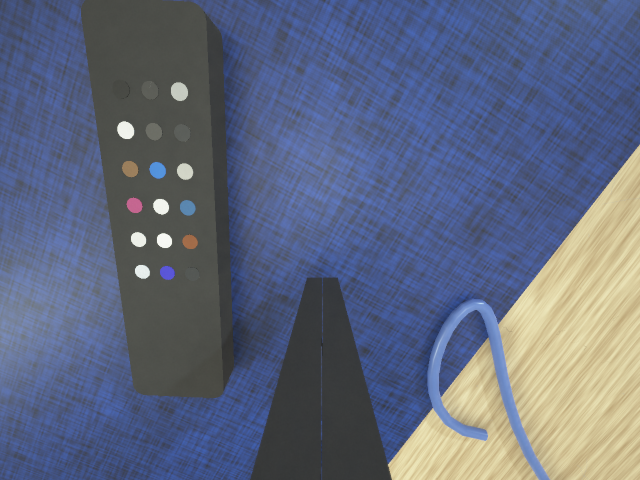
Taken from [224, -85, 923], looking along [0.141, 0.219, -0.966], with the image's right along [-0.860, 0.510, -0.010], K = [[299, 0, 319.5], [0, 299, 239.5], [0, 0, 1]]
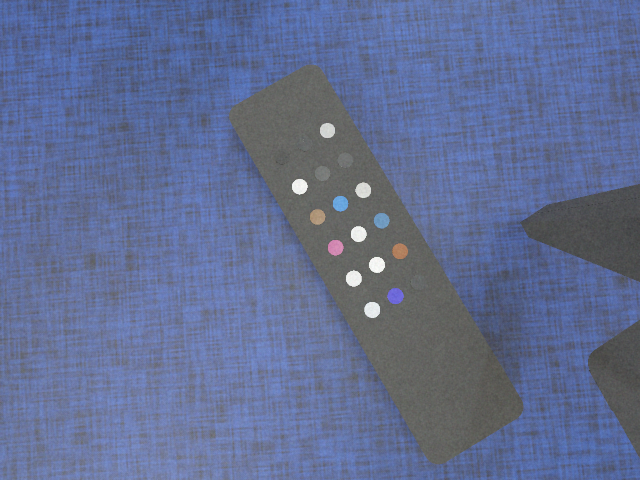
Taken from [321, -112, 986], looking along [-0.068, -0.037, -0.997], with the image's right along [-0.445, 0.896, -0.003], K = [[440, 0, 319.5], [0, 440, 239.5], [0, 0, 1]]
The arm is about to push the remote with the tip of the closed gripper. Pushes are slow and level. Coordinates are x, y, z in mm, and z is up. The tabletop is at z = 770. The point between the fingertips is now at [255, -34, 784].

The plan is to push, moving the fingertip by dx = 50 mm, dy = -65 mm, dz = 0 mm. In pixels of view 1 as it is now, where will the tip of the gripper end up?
[162, 222]

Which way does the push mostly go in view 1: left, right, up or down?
left

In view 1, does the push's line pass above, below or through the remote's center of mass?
Through it

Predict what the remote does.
It slides along with almost no turn.
